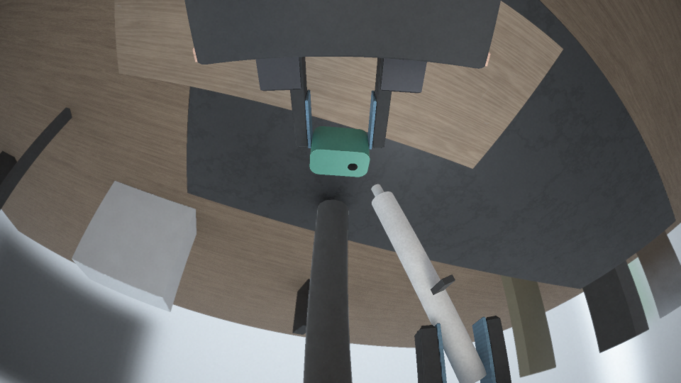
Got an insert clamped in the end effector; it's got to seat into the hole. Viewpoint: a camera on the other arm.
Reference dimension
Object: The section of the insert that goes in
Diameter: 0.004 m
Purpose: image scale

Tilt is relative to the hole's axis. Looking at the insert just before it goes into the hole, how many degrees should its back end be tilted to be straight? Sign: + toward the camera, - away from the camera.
+7°

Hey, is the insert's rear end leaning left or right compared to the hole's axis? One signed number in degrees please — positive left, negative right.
-20
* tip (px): (375, 187)
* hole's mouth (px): (352, 167)
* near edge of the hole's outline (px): (352, 163)
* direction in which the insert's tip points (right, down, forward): [-0.34, -0.75, 0.56]
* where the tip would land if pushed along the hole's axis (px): (373, 165)
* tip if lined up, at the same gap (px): (353, 188)
